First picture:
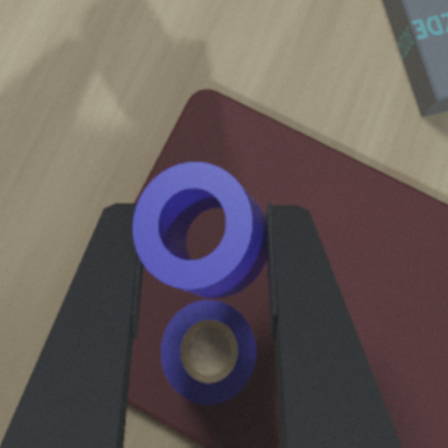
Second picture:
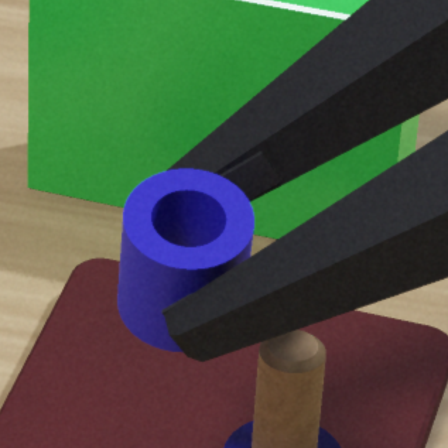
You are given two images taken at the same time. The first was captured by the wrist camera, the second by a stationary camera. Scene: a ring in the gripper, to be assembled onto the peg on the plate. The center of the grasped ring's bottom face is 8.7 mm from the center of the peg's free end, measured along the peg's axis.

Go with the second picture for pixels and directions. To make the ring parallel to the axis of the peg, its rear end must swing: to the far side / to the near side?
Far side
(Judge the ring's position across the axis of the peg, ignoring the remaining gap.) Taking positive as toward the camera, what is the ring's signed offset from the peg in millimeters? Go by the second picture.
+2.9 mm
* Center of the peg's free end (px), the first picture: (209, 350)
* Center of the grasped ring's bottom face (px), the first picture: (216, 240)
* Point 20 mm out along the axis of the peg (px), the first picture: (209, 350)
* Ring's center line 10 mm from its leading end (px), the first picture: (204, 231)
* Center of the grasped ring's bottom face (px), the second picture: (180, 303)
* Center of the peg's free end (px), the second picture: (293, 345)
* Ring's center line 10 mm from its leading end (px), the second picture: (184, 258)
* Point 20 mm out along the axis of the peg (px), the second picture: (302, 236)
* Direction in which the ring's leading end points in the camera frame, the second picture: [-0.01, 0.59, 0.81]
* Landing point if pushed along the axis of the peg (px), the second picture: (178, 350)
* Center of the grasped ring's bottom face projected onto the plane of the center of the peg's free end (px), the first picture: (216, 245)
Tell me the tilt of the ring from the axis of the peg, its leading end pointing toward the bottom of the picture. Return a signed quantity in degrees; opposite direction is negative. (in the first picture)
1
